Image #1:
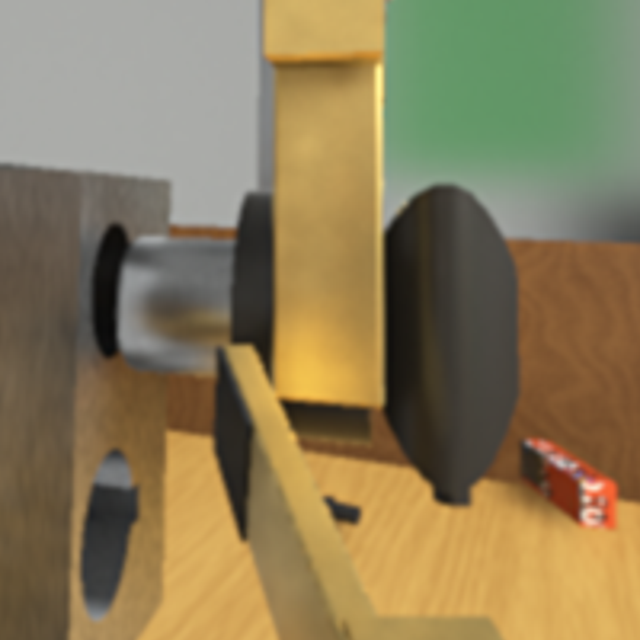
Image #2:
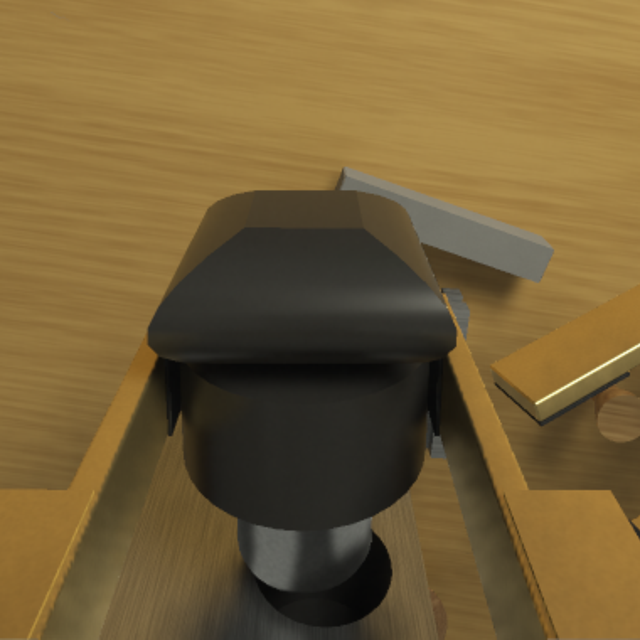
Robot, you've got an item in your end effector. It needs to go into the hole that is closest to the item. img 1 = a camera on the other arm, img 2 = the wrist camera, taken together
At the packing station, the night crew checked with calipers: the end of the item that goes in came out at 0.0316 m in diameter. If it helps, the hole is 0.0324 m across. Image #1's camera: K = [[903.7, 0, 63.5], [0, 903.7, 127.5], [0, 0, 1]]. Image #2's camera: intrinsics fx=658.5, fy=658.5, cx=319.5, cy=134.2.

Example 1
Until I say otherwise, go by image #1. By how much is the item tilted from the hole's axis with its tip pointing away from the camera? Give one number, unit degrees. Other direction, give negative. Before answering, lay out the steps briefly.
If it were straight, the item would be seen about 73° from end-on
It's seen about 75° from end-on
Its back end leans 75 - 73 = 2° away from the camera, so its tip points towards the camera
Answer: -2
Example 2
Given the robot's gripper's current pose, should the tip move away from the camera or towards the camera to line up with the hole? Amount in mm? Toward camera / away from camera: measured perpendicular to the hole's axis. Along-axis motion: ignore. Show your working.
Image #1: tip at (134, 302), hole at (113, 289)
Image #2: tip at (304, 537), hole at (322, 562)
Let g be the gap along the axis, d the offset away from image #1's camera, and s the offset downward in image #1
s ≈ 2.6 mm
In image #1 it looks 5.2 mm out along the axis: 0.95 g + 0.32 d = 5.2
In image #2 it looks -4.6 mm across the axis (right is positive): -1.0 d + 0.05 s = -4.6
Solving: g = 3.9 mm, d = 4.7 mm
Answer: 4.7 mm towards
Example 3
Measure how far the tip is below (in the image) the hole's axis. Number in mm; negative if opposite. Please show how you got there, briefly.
Tip at (134, 302), hole at (113, 289)
Gap along the axis ≈ 3.9 mm
Pushed straight in, it lands at (119, 301)
Its miss has a component of 10.9 px down in the image
Scale that way ≈ 4.22 px/mm
Offset = 10.9 / 4.22 = 2.6 mm
Answer: 2.6
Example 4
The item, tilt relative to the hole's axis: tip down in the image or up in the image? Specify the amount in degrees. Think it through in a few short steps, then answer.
Tip at (134, 302)
50 mm back along its center line: (351, 315)
If it were straight, that would be at (351, 317)
The difference has a component of 2.8 px up in the image
At about 4.59 px/mm, that's 2.8 / 4.59 = 0.6 mm
Its back end leans asin(0.6 / 50) = 1° that way, so its tip points down in the image
Answer: 1 degree down
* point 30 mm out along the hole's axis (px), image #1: (239, 298)
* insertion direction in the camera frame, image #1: [-0.93, 0.00, 0.37]
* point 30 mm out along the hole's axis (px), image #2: (329, 449)
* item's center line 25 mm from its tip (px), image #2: (304, 444)
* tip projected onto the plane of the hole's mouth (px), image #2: (304, 551)
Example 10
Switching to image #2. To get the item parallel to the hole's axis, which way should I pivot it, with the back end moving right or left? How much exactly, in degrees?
2 degrees right
